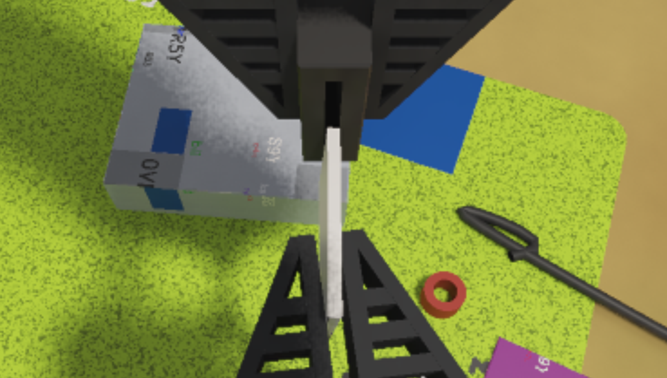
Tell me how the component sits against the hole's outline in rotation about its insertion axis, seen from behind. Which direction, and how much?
Clockwise, 3 degrees
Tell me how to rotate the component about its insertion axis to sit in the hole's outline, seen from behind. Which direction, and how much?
Counterclockwise, 3 degrees
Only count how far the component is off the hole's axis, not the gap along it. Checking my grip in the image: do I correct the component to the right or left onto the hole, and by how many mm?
Right, 1 mm
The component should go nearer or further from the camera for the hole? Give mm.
Nearer, 14 mm.
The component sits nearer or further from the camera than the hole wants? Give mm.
Further, 14 mm.
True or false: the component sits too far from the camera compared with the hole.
True
